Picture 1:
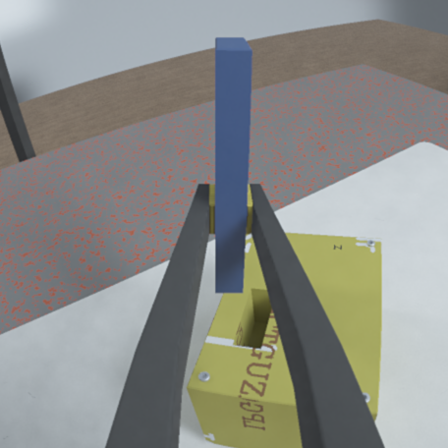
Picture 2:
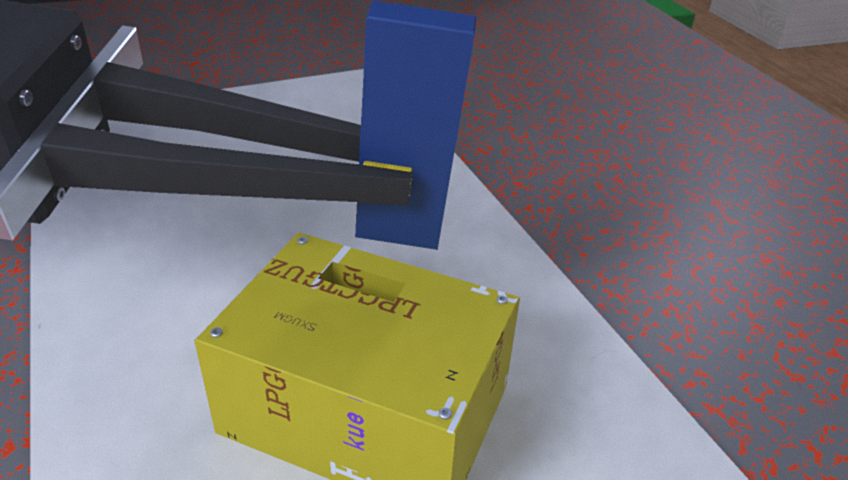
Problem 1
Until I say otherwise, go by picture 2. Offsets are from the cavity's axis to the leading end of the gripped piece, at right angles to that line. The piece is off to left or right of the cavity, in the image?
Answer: Right
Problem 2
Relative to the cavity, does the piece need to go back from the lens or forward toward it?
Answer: Forward toward the lens, 7.2 mm.
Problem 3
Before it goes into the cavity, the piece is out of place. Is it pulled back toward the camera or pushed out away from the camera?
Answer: Pushed out
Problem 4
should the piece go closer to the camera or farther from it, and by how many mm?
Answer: closer to the camera, 7.2 mm
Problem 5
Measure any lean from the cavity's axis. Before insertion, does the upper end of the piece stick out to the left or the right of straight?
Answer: right
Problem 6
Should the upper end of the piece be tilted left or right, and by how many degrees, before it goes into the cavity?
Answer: Left, 4 degrees
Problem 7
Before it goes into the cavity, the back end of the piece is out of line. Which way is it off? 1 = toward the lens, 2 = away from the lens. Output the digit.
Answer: 1
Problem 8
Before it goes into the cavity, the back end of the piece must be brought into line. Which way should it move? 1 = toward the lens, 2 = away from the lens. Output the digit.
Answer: 2
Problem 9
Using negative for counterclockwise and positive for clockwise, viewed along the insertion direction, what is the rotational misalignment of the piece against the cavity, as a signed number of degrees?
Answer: -17°
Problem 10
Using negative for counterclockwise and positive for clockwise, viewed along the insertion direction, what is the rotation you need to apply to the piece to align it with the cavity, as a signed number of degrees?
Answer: +17°
